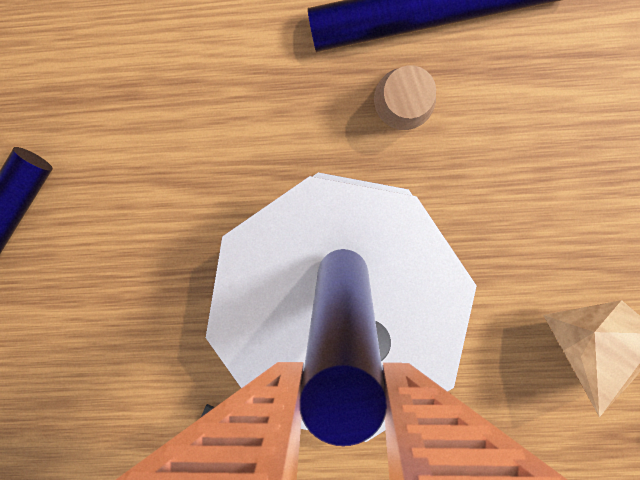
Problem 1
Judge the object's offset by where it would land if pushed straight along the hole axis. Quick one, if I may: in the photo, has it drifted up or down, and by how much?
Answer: Up, 22.1 mm

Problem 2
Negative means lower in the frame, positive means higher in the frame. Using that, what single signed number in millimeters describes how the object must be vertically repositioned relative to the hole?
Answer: -22.1 mm

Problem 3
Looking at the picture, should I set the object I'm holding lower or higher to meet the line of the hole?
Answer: lower

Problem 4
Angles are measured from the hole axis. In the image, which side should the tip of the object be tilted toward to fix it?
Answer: Right

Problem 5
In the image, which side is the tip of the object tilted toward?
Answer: Left

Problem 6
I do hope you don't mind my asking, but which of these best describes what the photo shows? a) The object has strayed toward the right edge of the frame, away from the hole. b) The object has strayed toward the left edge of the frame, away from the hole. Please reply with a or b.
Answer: b

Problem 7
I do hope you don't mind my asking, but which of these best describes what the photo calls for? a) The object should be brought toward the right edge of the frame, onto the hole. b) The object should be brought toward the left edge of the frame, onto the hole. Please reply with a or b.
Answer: a

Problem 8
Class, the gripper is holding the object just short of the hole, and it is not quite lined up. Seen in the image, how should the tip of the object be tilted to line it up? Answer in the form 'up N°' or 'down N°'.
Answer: down 4.8°

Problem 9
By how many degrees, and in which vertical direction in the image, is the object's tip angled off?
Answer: 4.8° up

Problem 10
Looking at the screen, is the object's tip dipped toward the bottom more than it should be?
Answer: No
